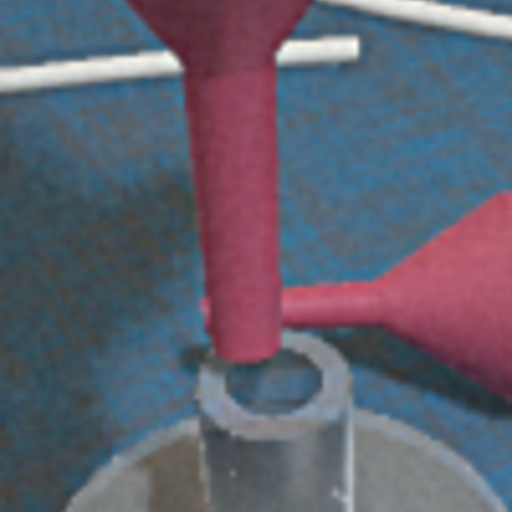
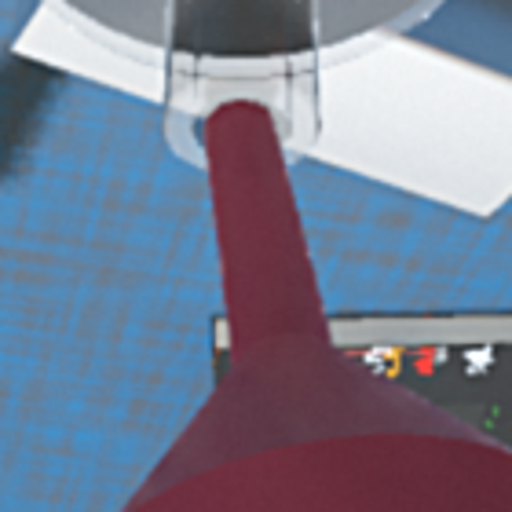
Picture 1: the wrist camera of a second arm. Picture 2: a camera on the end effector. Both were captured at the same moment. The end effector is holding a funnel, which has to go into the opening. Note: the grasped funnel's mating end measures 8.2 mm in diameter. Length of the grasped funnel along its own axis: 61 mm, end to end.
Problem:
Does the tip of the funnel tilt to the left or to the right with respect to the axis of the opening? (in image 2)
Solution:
Left
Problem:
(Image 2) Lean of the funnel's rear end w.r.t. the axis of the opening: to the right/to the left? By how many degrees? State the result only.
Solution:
Right, 7 degrees
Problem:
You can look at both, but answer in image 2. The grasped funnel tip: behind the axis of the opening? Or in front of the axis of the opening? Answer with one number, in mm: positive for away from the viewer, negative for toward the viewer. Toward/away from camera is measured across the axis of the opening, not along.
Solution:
-3.5
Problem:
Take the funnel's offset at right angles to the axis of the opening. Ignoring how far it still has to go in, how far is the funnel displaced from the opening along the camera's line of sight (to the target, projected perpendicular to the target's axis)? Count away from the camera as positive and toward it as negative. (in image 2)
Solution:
-3.5 mm
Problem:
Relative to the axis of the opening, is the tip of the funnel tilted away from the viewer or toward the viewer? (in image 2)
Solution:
Away
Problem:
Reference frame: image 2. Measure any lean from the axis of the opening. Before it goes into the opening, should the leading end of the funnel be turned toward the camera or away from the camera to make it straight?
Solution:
toward
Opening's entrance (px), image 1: [273, 381]
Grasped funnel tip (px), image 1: [246, 343]
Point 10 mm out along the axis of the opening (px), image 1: [270, 303]
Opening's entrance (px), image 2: [241, 129]
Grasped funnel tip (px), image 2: [238, 127]
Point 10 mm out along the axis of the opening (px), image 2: [241, 215]
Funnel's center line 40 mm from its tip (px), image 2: [306, 475]
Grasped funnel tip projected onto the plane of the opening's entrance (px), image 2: [238, 105]
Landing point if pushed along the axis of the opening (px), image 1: [247, 363]
